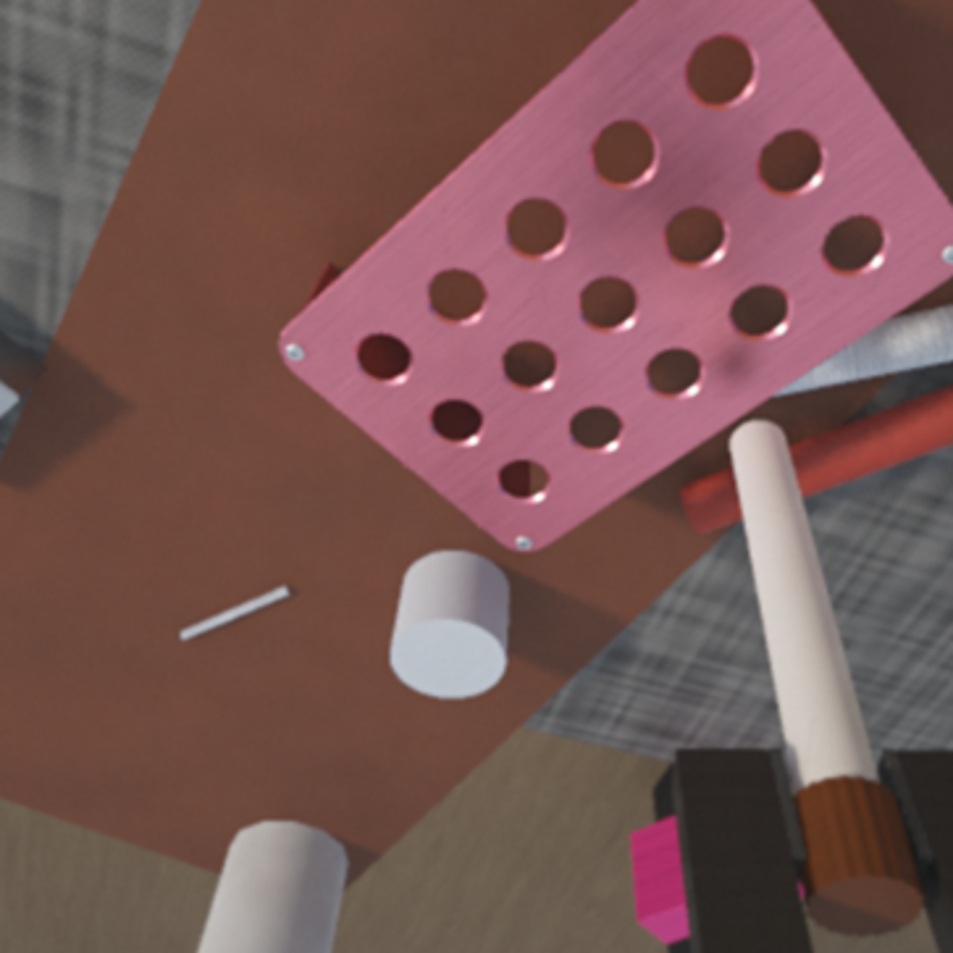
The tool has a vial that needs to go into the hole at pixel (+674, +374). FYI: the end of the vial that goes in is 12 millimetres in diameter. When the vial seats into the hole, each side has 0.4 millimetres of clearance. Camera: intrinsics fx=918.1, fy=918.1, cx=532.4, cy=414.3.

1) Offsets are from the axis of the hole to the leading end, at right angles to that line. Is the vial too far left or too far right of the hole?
right

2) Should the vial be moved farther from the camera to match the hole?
No

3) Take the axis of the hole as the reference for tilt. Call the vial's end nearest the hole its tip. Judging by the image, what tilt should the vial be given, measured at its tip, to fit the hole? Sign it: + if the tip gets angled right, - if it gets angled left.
-3°

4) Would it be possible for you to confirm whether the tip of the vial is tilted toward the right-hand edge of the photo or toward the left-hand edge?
It is tilted toward the right-hand edge.

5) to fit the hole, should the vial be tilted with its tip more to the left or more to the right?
left
